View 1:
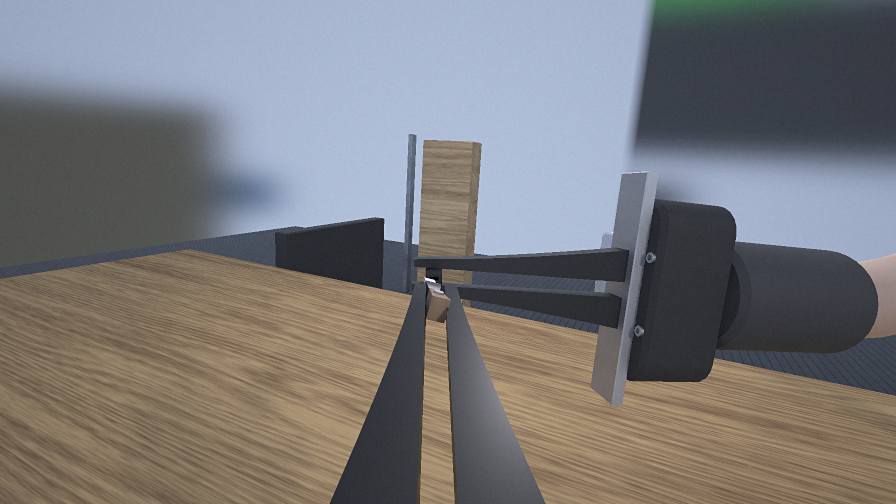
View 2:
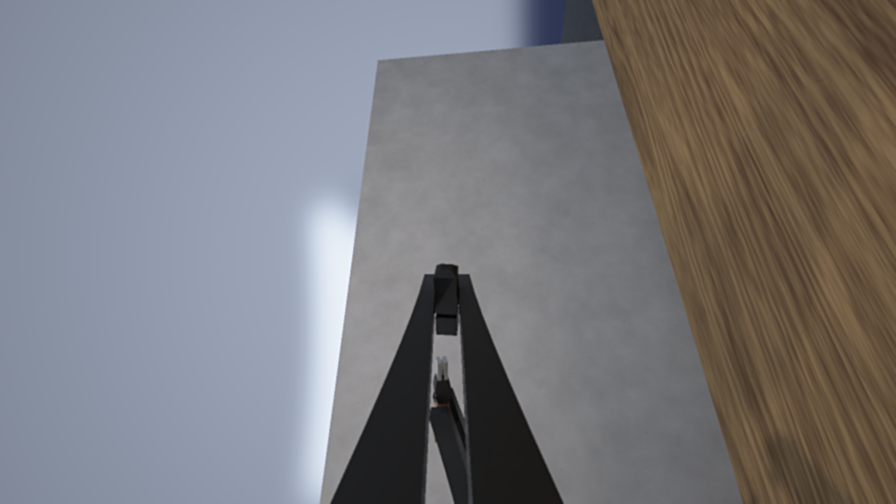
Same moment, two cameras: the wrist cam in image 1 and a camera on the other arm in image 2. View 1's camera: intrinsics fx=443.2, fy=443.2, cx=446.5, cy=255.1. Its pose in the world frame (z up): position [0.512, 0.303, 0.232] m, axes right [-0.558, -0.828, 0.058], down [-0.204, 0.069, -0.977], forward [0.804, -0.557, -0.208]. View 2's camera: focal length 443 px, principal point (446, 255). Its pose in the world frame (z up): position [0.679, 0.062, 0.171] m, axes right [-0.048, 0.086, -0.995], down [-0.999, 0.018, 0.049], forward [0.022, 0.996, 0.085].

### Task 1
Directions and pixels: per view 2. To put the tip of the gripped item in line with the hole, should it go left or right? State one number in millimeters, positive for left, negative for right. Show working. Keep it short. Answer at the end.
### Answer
Tip at (441, 359), hole at (447, 329)
Gap along the axis ≈ 16.0 mm
Pushed straight in, it lands at (440, 324)
Its miss has a component of 6.9 px left
Scale that way ≈ 3.02 px/mm
Offset = 6.9 / 3.02 = 2.3 mm
=> -2.3
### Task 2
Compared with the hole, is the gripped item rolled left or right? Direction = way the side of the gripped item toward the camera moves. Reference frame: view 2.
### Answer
Right
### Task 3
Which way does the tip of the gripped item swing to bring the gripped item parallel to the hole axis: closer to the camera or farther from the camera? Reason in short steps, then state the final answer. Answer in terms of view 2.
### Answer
Tip at (441, 359)
20 mm back along its center line: (442, 402)
If it were straight, that would be at (443, 398)
The difference has a component of 4.0 px closer to the camera
At about 2.14 px/mm, that's 4.0 / 2.14 = 1.9 mm
Its back end leans asin(1.9 / 20) = 5° that way, so its tip points farther from the camera
=> Closer
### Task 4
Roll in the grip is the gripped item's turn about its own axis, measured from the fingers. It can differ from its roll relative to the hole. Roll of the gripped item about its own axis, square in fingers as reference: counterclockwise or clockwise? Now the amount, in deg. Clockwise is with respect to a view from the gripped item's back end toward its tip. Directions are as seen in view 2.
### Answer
Clockwise, 16°
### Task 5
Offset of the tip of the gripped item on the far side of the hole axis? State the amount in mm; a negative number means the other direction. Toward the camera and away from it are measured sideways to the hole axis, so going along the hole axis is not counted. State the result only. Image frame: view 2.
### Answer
2.3
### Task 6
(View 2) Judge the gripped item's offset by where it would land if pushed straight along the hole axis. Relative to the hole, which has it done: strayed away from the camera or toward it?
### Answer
away
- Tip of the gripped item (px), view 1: (428, 283)
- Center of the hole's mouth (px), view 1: (433, 281)
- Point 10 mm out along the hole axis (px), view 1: (433, 286)
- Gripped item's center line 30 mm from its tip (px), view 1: (435, 303)
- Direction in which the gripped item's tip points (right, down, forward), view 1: [-0.12, -0.14, 0.98]
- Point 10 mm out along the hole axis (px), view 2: (448, 351)
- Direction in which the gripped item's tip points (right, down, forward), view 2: [-0.01, -0.90, -0.44]
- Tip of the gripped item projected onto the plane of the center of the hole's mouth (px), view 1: (428, 275)
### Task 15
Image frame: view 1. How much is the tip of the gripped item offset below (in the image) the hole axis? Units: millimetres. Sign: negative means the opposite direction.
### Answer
-2.6
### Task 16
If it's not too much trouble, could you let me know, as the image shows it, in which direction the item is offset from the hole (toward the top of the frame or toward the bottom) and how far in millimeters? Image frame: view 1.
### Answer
Toward the top of the frame, 2.6 mm
